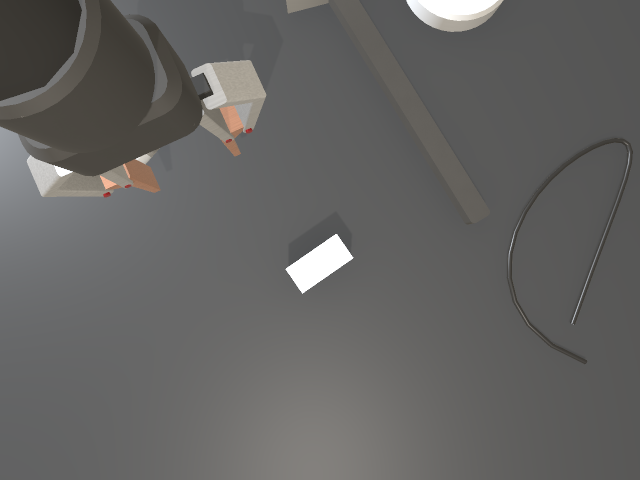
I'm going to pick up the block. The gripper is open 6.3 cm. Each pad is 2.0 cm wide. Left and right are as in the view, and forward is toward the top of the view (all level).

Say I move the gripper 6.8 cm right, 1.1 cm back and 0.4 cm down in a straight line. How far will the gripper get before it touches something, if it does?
All the way
